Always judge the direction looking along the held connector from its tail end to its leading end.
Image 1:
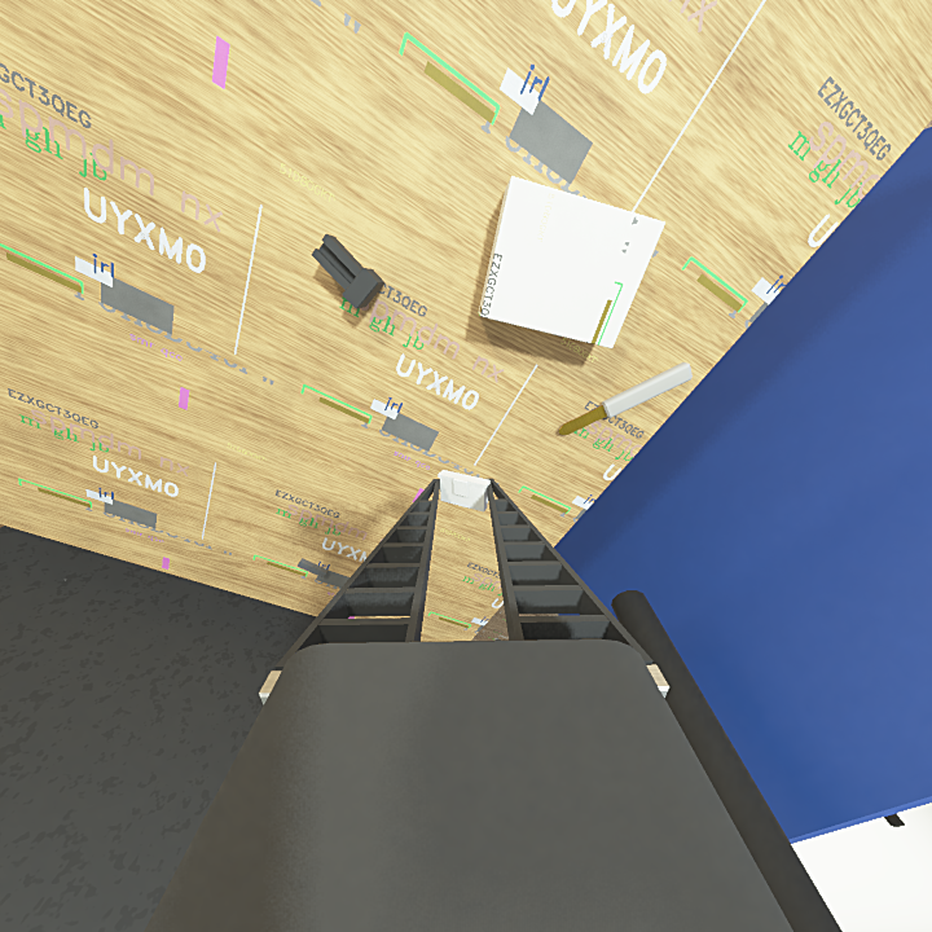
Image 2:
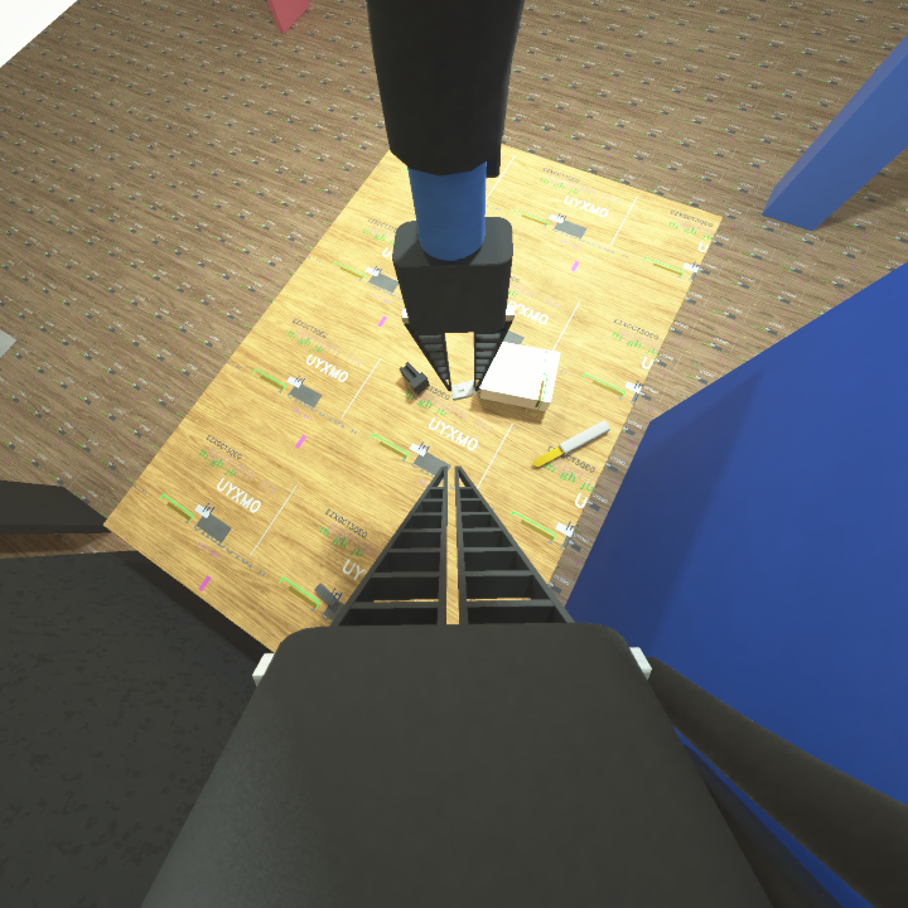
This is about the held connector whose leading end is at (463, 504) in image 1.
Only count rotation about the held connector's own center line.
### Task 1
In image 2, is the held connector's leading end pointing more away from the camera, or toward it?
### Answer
Toward

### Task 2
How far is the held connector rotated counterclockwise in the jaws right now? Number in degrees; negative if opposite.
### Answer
-26

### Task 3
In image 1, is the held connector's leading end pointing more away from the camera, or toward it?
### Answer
Away
